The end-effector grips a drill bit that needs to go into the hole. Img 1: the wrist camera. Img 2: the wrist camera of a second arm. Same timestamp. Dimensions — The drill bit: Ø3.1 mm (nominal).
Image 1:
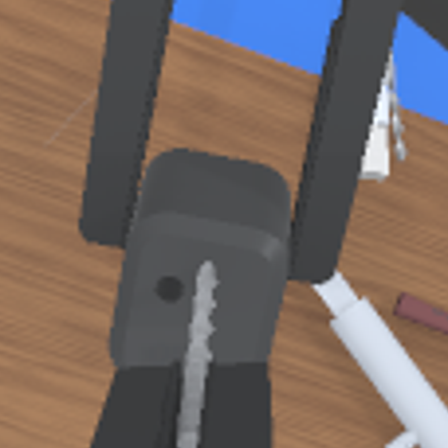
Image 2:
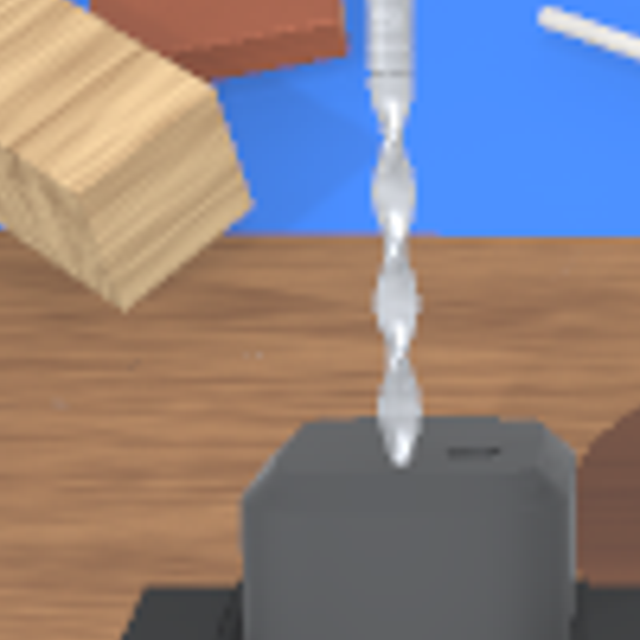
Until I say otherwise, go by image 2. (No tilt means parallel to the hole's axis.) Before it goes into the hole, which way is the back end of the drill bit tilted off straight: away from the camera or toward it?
The back end is tilted 2° toward the camera.
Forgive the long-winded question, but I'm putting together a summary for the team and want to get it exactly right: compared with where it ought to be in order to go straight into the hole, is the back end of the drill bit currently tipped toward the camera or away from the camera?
Toward
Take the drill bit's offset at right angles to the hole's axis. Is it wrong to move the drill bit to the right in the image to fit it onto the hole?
No
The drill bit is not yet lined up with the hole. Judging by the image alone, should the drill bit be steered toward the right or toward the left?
Toward the right
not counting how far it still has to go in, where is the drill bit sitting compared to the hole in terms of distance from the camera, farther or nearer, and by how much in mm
nearer, 4 mm
